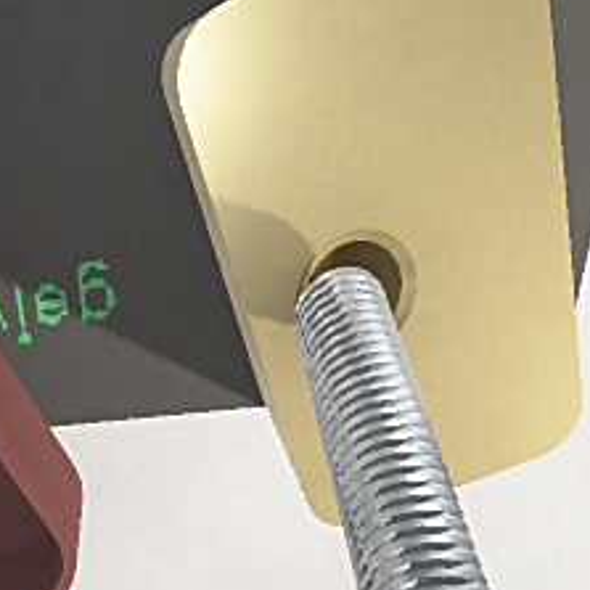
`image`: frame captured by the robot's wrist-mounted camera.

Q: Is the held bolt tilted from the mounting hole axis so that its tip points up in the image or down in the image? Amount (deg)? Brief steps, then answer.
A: Tip at (337, 308)
50 mm back along its center line: (420, 589)
If it were straight, that would be at (460, 447)
The difference has a component of 158.3 px down in the image
At about 10.31 px/mm, that's 158.3 / 10.31 = 15.4 mm
Its tail end leans asin(15.4 / 50) = 18° that way, so its tip points up in the image
=> Up, 18 deg
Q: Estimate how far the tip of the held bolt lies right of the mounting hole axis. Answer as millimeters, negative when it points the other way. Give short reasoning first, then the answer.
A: Tip at (337, 308), mounting hole at (355, 297)
Gap along the axis ≈ 4.8 mm
Pushed straight in, it lands at (330, 300)
Its miss has a component of 24.2 px left
Scale that way ≈ 7.22 px/mm
Offset = 24.2 / 7.22 = 3.4 mm
=> -3.4
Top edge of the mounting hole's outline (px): (364, 242)
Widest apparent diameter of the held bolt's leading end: 94 px
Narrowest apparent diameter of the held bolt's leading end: 74 px
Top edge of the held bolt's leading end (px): (348, 265)
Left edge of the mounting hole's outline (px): (307, 296)
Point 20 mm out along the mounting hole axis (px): (393, 334)
